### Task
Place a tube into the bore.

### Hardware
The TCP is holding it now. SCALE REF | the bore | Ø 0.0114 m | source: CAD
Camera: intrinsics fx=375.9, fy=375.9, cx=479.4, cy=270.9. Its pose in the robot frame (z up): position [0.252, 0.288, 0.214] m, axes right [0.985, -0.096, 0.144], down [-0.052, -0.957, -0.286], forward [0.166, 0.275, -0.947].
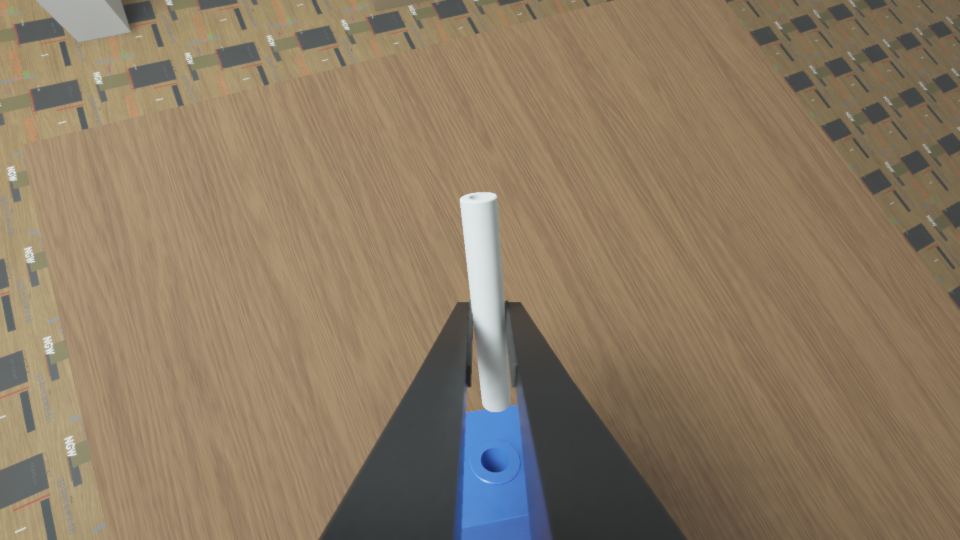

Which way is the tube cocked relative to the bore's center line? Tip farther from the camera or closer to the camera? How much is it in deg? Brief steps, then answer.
Tip at (496, 401)
50 mm back along its center line: (485, 278)
If it were straight, that would be at (499, 276)
The difference has a component of 2.0 px closer to the camera
At about 1.38 px/mm, that's 2.0 / 1.38 = 1.4 mm
Its rear end leans asin(1.4 / 50) = 2° that way, so its tip points farther from the camera
Answer: 2° farther

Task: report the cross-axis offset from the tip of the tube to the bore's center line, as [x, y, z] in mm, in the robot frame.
[0.0, 0.0, 0.0]

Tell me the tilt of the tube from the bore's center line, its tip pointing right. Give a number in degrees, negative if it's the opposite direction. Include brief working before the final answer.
Tip at (496, 401)
50 mm back along its center line: (485, 278)
If it were straight, that would be at (499, 276)
The difference has a component of 13.6 px left
At about 3.26 px/mm, that's 13.6 / 3.26 = 4.2 mm
Its rear end leans asin(4.2 / 50) = 5° that way, so its tip points right
Answer: 5

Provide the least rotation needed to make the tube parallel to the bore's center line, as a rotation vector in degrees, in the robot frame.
[-1, 3, -4]

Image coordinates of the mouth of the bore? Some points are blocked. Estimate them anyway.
(495, 459)

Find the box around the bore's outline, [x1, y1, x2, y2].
[480, 447, 509, 472]

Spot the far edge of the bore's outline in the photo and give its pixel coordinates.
(495, 447)

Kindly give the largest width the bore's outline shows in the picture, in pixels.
29

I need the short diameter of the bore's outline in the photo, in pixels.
25

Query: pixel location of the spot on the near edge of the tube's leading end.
(496, 412)

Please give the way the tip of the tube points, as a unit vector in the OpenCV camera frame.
[0.08, 0.90, 0.43]

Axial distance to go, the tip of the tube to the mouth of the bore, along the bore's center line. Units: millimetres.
30.1 mm

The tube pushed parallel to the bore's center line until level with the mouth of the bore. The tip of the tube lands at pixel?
(495, 459)

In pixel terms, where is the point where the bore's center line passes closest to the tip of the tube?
(496, 401)

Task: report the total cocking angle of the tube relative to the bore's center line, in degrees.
5
